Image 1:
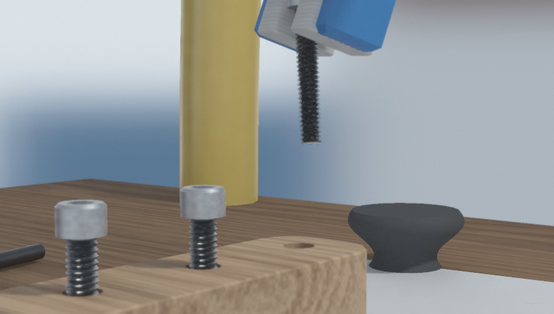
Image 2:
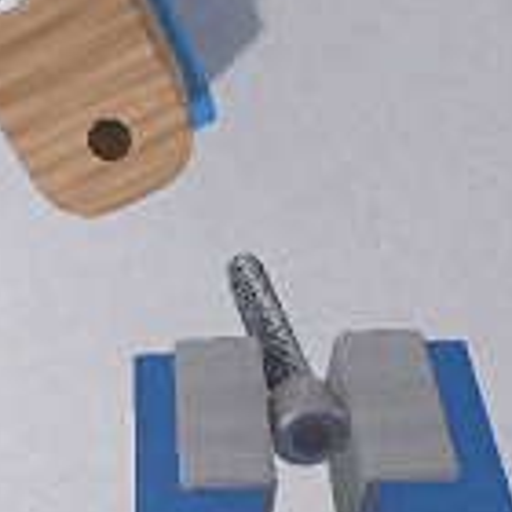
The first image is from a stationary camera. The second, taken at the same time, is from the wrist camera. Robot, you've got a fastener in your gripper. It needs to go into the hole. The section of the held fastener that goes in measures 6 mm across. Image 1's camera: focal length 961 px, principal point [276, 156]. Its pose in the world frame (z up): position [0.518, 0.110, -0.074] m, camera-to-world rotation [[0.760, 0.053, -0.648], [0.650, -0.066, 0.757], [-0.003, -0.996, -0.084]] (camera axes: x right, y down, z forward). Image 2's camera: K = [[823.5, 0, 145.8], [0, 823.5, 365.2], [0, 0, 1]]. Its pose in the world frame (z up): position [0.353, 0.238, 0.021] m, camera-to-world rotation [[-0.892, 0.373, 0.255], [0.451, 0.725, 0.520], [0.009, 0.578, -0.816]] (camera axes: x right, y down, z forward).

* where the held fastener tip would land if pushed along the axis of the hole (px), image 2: [230, 210]
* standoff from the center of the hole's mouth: 21.6 mm
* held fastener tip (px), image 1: [310, 144]
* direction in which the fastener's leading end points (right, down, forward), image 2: [-0.10, -0.57, 0.81]
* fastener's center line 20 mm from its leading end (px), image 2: [272, 340]
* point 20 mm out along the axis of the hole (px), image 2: [105, 188]
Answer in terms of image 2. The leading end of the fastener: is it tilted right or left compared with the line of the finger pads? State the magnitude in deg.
6° left
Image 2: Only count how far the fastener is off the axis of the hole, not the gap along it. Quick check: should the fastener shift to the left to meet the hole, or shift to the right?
It should shift to the left.
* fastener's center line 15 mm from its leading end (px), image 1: [308, 85]
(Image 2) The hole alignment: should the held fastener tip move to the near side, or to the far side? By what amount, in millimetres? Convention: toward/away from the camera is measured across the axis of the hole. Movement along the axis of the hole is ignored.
14.8 mm to the near side
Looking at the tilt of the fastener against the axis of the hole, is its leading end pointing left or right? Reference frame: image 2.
left
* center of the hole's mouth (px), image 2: [109, 140]
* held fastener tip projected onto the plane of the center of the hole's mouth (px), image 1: [310, 228]
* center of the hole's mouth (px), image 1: [298, 245]
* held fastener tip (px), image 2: [243, 269]
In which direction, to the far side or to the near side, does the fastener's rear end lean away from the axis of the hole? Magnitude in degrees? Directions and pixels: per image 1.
5° to the far side
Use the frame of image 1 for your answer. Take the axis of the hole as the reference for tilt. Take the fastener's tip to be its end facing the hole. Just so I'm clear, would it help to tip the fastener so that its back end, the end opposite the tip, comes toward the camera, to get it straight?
Yes
